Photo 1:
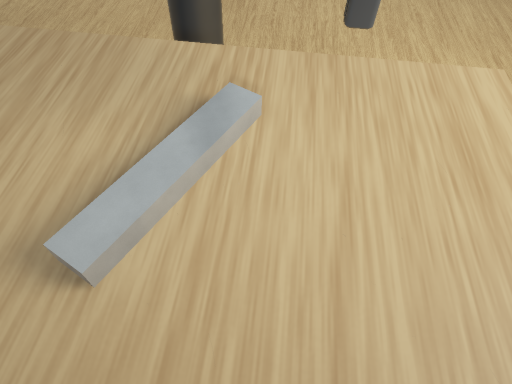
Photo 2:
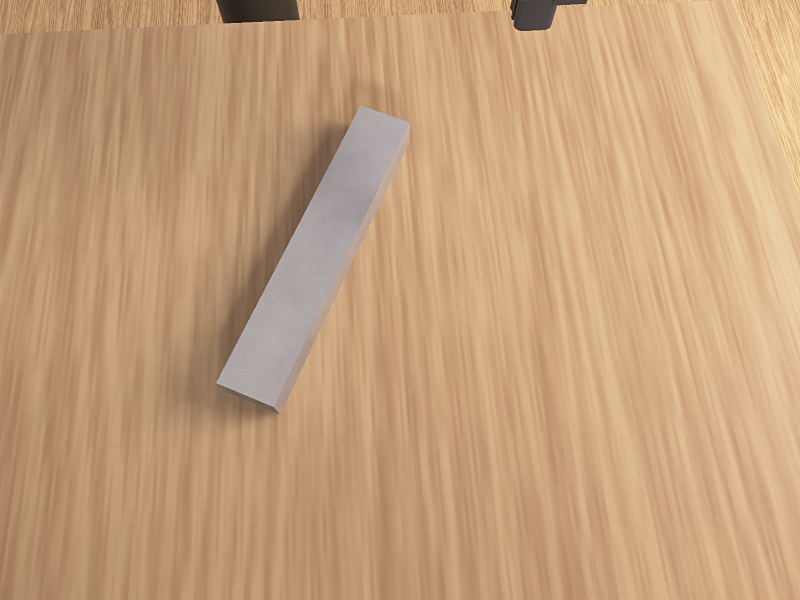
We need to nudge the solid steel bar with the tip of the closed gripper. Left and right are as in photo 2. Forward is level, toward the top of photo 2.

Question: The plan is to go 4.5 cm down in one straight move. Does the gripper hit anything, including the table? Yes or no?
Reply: No
